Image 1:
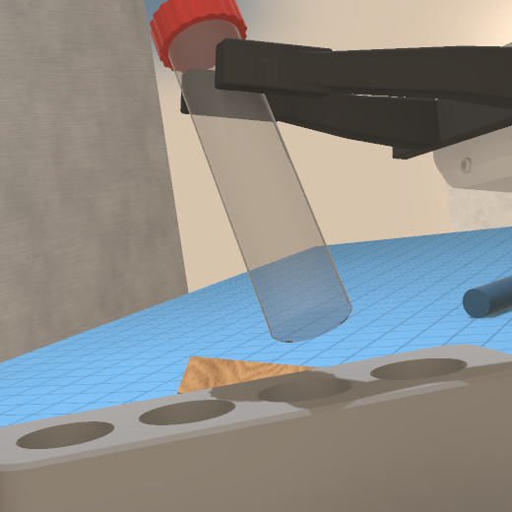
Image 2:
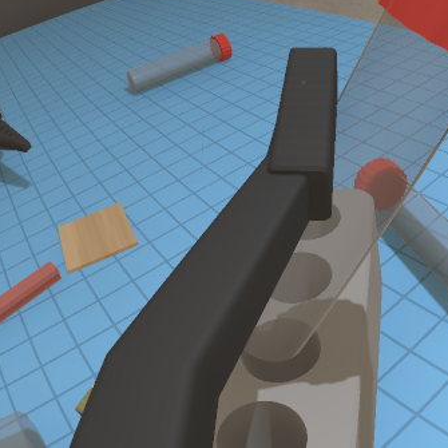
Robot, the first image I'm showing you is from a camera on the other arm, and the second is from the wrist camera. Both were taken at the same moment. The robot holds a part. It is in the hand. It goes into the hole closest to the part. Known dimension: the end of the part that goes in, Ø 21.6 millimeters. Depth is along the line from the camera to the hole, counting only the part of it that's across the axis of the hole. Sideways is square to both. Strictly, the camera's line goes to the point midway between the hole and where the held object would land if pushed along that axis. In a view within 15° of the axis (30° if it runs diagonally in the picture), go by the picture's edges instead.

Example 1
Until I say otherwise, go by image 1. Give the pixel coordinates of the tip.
(312, 325)
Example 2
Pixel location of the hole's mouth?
(304, 390)
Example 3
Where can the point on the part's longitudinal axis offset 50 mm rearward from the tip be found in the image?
(249, 162)
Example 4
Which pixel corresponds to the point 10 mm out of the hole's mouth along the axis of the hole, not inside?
(298, 350)
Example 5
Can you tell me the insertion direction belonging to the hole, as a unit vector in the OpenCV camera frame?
[0.15, 0.99, 0.01]
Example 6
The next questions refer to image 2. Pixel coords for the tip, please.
(265, 329)
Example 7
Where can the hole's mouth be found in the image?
(280, 349)
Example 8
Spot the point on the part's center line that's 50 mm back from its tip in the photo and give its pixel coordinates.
(342, 201)
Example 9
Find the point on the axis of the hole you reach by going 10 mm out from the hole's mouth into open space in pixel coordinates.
(273, 329)
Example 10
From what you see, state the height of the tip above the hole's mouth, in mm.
15.8 mm
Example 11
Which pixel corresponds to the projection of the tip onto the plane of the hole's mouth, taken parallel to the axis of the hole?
(277, 361)
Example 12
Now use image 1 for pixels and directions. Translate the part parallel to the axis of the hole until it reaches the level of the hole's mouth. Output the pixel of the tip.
(322, 386)
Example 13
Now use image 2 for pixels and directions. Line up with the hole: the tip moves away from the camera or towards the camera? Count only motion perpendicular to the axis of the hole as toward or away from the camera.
away
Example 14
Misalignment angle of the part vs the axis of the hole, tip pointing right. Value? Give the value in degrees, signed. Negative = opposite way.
-29
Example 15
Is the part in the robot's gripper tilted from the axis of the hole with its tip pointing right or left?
left
